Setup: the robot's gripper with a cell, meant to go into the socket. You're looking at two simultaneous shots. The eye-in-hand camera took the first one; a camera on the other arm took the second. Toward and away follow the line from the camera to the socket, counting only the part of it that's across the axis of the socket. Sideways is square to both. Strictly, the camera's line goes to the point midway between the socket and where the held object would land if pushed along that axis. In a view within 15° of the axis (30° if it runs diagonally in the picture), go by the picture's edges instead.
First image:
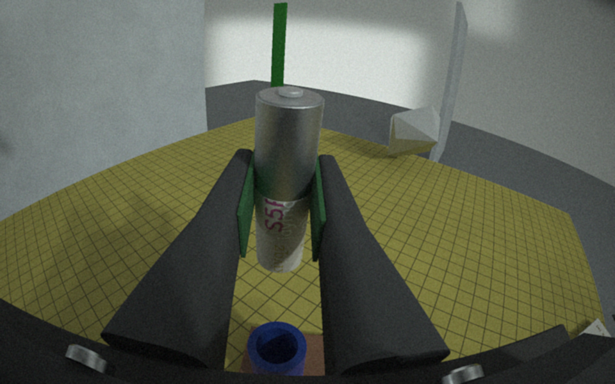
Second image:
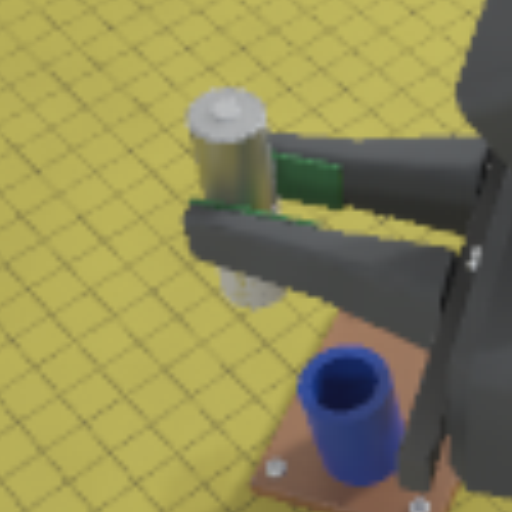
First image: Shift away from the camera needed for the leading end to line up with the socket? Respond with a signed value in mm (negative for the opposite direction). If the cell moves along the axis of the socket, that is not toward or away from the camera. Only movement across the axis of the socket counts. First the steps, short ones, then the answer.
The first image: leading end at x=279, y=255, socket at x=276, y=345
The second image: leading end at x=255, y=283, socket at x=344, y=383
Let g be the gap along the axis, d the offset away from the first image's camera, and s the offset to the right in the first image
s ≈ 1.5 mm
In the first image it looks 27.8 mm out along the axis: 0.46 g + 0.89 d - 0.01 s = 27.8
In the second image it looks -11.5 mm across the axis (right is positive): -0.89 d + 0.45 s = -11.5
Solving: g = 34.0 mm, d = 13.7 mm
So: -13.7

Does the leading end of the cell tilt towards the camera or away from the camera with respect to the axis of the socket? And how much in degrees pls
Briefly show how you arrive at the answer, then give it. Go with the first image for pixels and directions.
If it were straight, the cell would be seen about 46° from end-on
It's seen about 40° from end-on
Its top leans 46 - 40 = 6° towards the camera, so its leading end points away from the camera
So: Away, 6 degrees
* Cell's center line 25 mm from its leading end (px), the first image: x=283, y=191
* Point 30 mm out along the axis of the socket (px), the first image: x=275, y=298
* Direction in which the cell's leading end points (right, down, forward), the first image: [-0.10, 0.80, 0.60]
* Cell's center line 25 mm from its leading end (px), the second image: x=241, y=204
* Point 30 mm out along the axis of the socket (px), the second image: x=320, y=306
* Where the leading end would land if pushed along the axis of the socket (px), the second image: x=289, y=373
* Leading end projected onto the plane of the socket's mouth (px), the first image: x=279, y=315

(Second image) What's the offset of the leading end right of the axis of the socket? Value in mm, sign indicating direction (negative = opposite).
-11.3

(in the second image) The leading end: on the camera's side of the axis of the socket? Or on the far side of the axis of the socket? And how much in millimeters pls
Far side, 7.8 mm

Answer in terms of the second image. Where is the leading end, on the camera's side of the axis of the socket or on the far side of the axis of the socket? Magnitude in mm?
Far side, 7.8 mm
